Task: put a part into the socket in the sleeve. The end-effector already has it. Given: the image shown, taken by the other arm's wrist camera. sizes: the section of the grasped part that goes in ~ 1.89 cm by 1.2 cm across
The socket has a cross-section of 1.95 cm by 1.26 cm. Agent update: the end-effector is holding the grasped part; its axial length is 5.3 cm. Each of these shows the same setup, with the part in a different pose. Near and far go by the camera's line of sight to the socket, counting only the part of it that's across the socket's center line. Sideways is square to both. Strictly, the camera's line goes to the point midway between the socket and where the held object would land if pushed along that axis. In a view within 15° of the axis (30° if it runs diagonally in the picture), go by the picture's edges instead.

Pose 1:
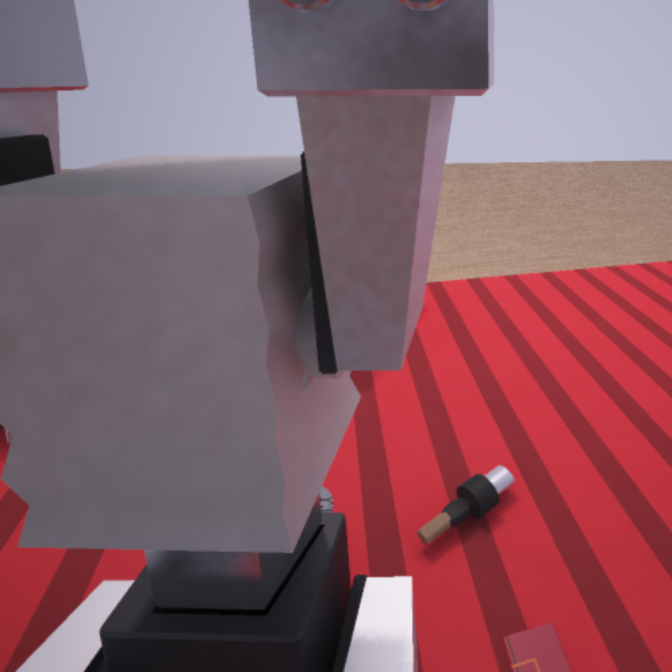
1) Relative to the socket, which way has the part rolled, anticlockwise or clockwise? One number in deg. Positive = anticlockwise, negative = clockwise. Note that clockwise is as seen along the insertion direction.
0.0

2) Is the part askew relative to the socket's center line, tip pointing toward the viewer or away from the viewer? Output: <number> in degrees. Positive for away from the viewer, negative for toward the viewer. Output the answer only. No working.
0.0

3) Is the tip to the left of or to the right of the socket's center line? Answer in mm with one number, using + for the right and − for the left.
0

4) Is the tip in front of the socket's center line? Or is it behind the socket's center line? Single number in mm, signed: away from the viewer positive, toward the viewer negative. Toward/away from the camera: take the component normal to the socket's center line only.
0
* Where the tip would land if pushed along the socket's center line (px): x=236, y=564

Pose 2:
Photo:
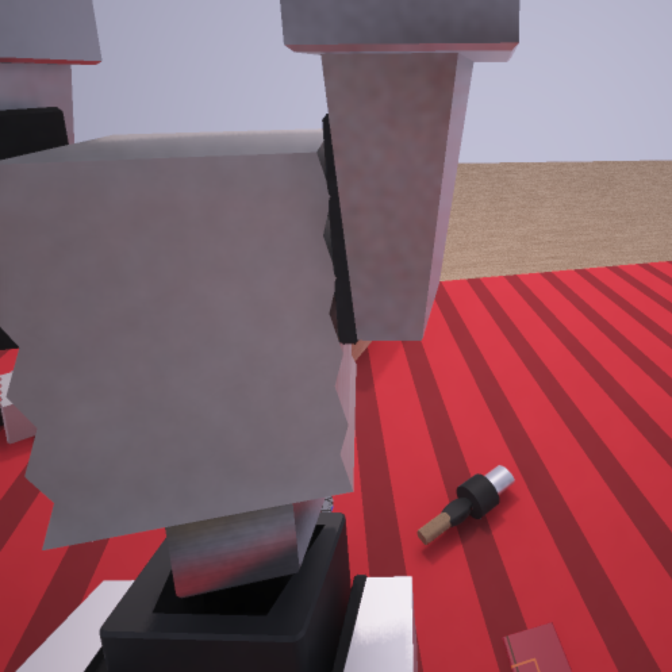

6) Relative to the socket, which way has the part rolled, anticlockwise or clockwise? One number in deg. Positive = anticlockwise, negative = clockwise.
15.2

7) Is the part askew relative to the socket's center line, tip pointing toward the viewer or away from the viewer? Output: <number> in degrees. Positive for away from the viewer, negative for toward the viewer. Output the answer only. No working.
0.0

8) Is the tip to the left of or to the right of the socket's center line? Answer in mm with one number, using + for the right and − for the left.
2
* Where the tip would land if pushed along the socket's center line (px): x=253, y=564

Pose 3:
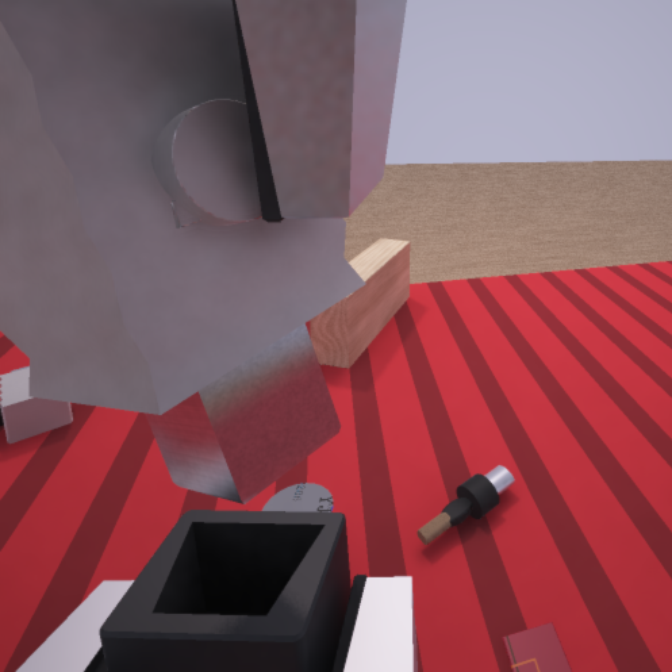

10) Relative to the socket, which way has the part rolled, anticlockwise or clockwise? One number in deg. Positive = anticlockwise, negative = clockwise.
-26.7

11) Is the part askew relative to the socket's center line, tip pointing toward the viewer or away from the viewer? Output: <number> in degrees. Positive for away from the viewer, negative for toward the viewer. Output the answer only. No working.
-10.9

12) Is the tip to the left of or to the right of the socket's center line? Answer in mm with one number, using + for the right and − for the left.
3

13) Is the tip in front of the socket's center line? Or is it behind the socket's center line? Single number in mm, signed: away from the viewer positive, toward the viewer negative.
-4
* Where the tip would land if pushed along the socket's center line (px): x=268, y=576

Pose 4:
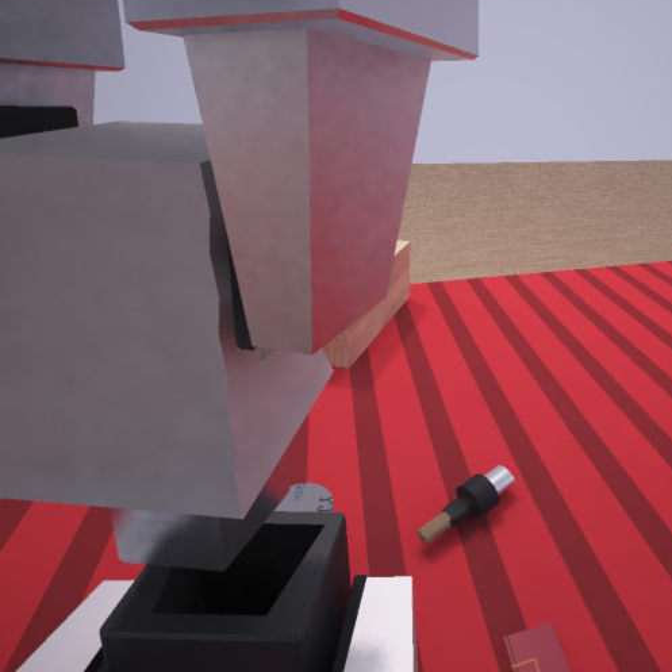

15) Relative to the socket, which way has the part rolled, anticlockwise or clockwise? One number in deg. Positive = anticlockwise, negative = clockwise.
-2.4

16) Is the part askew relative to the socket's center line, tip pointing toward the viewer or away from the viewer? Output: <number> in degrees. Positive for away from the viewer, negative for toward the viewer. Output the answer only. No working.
2.6

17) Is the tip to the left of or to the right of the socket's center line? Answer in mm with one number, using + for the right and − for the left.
-3

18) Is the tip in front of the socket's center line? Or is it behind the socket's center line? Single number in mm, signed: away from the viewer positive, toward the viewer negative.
5
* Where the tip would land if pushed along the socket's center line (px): x=206, y=549

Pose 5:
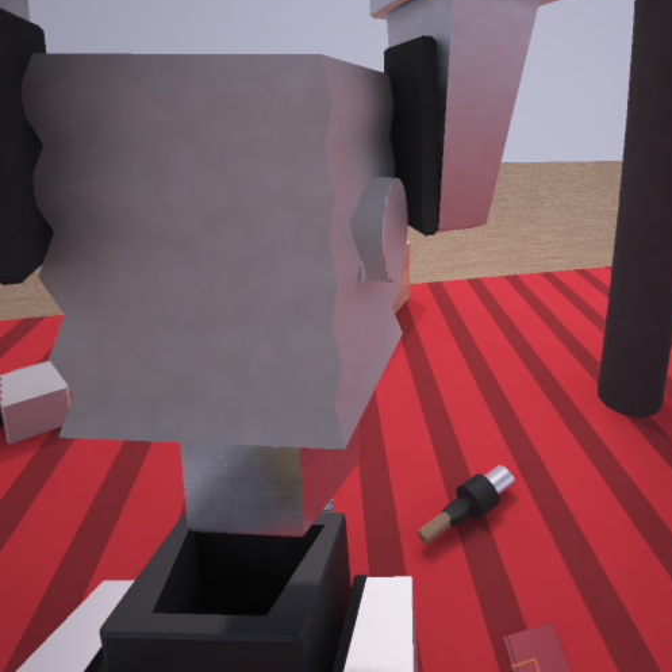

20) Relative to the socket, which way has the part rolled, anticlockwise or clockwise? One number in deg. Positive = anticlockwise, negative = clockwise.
-1.4

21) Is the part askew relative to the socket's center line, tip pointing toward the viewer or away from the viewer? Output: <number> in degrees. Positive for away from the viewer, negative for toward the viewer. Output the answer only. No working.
-2.8

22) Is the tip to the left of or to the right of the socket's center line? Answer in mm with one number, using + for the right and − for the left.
5

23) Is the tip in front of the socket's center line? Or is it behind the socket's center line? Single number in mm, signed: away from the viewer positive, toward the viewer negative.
-4
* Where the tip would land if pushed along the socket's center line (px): x=279, y=571

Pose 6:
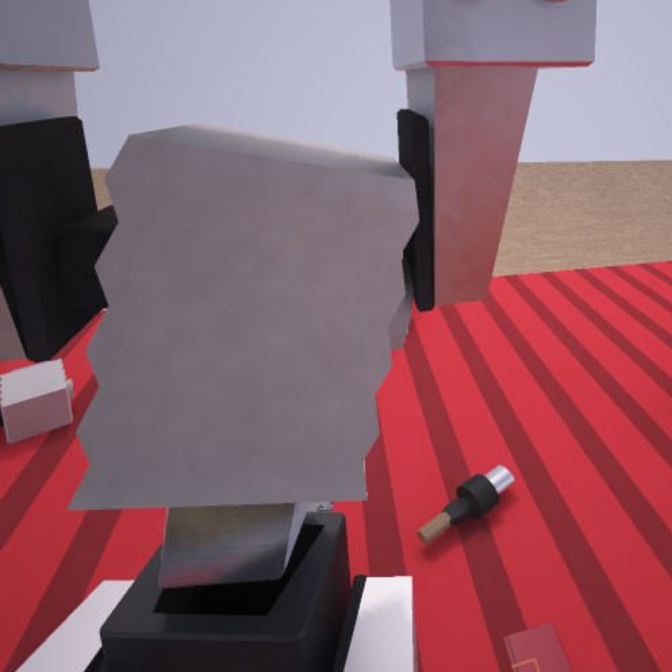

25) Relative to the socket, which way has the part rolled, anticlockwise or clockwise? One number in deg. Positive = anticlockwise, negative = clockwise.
17.4

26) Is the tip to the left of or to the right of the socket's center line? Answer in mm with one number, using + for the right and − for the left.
0

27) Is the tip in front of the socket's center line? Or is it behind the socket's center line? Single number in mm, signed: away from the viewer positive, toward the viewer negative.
0
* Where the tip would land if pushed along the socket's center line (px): x=234, y=563
